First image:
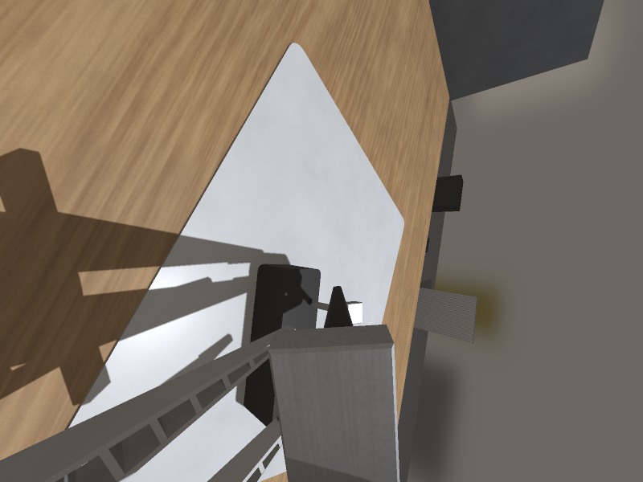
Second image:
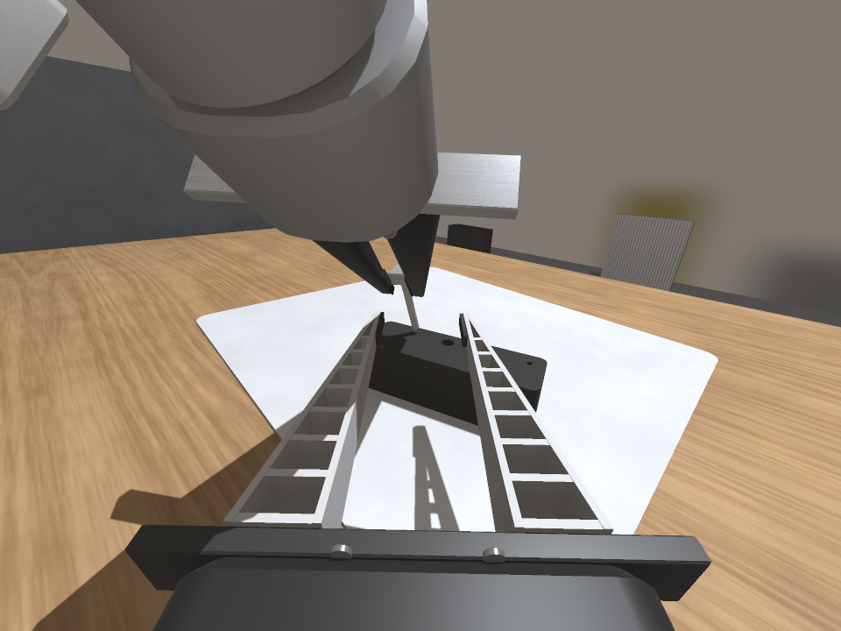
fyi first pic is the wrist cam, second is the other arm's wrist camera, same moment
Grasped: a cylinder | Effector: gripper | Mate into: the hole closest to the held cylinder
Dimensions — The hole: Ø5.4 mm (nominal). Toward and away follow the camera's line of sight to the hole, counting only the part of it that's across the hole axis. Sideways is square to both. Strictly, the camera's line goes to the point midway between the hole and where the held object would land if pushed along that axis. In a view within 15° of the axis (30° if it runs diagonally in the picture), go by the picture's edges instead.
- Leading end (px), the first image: (315, 304)
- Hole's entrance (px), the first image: (310, 301)
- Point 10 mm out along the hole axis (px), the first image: (319, 303)
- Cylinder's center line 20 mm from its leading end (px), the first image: (329, 307)
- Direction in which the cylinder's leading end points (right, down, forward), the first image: [-0.57, 0.11, 0.81]
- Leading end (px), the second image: (415, 327)
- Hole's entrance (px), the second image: (412, 333)
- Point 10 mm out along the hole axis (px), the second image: (412, 320)
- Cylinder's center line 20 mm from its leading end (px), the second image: (410, 304)
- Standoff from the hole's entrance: 5 mm
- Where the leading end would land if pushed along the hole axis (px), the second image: (415, 333)
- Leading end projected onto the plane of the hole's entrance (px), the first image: (311, 303)
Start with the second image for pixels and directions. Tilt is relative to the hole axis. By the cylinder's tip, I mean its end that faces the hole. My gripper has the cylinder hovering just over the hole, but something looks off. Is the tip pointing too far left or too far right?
Too far right.
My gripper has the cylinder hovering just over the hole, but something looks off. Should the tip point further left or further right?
Further left.
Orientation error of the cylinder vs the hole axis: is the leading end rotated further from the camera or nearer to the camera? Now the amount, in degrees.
11 degrees further
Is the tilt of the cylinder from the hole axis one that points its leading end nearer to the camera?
No
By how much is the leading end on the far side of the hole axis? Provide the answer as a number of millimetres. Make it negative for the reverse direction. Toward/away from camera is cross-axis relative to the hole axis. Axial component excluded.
0
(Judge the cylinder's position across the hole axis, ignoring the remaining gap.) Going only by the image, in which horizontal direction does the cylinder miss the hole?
Rightward
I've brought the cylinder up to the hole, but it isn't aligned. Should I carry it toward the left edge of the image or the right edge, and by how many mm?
The left edge, 2 mm
